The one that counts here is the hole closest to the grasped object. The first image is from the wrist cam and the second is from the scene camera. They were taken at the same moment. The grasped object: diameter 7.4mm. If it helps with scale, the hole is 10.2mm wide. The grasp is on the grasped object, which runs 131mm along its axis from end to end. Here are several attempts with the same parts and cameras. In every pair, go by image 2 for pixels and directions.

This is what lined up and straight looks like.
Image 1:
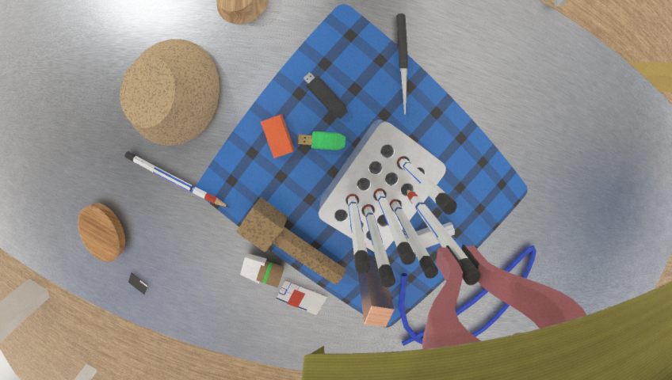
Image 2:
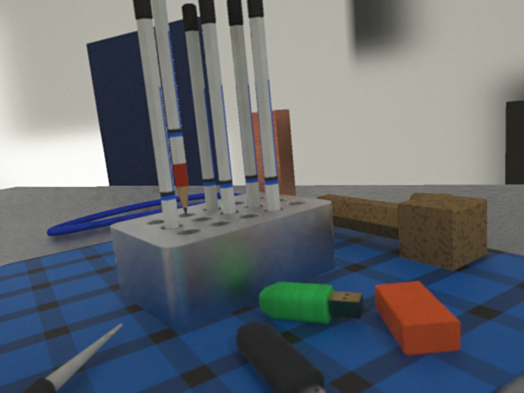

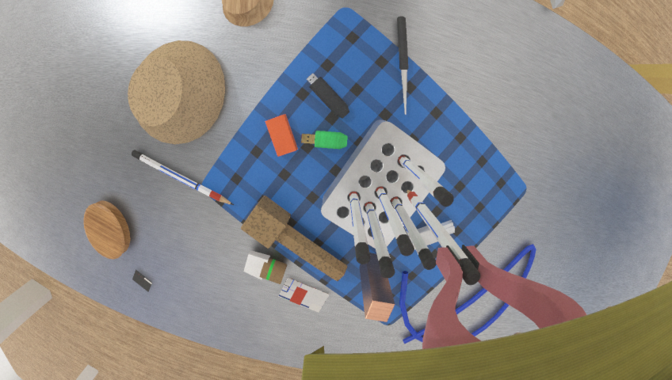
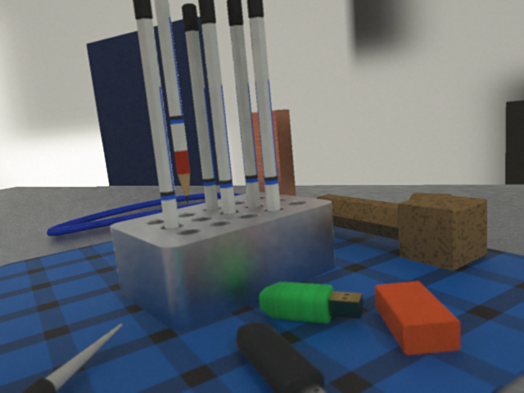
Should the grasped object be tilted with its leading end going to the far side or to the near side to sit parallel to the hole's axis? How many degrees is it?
1° to the far side
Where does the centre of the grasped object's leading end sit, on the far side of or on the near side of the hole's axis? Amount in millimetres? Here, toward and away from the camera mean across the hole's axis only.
0.5 mm to the near side
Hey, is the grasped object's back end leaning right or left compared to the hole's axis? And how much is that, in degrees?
0°
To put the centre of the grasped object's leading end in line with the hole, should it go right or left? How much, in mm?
1.6 mm left
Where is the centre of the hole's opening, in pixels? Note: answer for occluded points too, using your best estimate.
[186, 214]
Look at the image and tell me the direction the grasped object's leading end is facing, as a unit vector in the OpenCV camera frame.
[0.10, 0.98, 0.16]
